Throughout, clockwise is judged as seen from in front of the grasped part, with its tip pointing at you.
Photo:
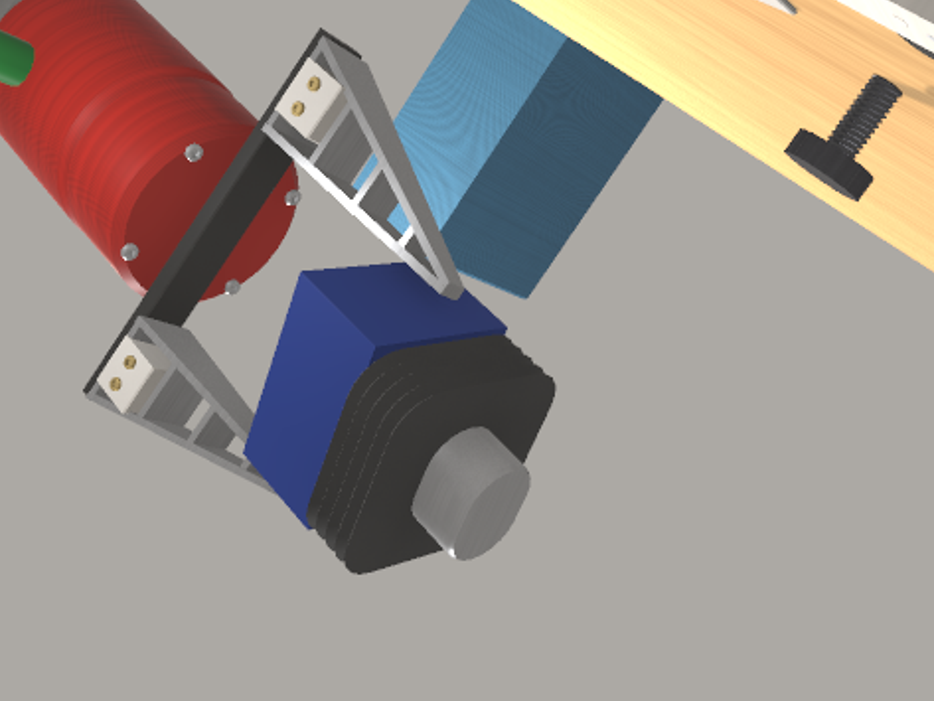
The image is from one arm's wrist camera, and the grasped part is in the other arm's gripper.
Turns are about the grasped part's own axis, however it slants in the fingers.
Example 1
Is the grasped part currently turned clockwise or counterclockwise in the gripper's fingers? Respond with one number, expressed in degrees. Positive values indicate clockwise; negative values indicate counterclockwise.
-21.8
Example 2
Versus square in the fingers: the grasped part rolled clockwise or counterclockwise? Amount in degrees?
21.8 deg counterclockwise
